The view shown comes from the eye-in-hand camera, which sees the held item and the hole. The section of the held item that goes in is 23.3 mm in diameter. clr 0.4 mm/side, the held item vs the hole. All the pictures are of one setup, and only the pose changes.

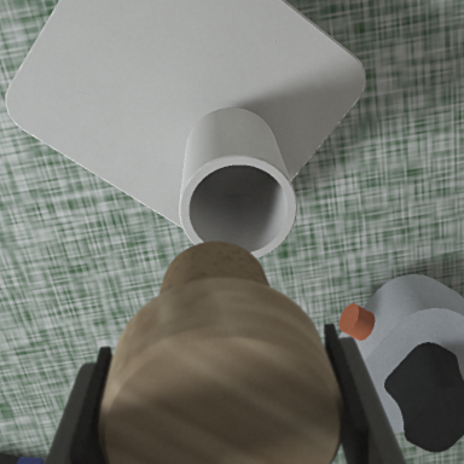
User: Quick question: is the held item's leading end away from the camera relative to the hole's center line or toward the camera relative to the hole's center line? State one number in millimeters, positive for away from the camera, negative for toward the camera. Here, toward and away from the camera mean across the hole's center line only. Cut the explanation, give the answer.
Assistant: +3

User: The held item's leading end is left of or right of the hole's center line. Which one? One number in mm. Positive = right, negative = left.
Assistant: -6

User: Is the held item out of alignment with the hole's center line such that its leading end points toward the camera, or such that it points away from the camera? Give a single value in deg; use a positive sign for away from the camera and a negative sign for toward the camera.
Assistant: +3

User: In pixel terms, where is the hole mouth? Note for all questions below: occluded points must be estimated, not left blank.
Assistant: (238, 210)

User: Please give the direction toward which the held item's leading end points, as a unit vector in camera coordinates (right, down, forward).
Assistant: [-0.06, -0.32, 0.95]

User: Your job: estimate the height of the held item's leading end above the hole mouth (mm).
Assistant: 28 mm

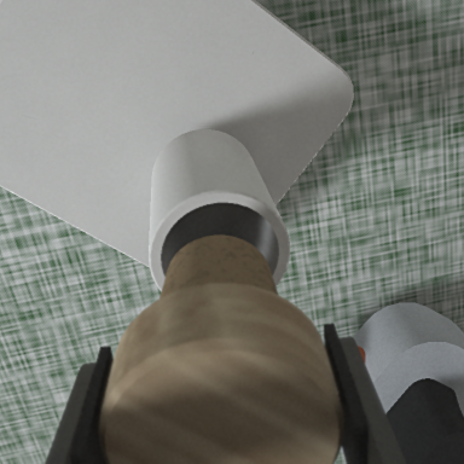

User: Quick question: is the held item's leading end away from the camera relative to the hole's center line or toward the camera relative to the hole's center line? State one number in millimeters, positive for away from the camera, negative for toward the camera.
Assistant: +2

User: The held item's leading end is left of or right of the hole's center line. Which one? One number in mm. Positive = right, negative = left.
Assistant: -1

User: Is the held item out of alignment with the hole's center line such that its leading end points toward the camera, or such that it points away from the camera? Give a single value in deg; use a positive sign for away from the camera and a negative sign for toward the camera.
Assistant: -1

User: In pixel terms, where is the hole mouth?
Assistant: (220, 256)

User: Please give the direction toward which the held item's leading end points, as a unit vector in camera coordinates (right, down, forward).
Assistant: [-0.03, -0.38, 0.92]

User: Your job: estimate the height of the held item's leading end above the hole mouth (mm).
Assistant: 5 mm
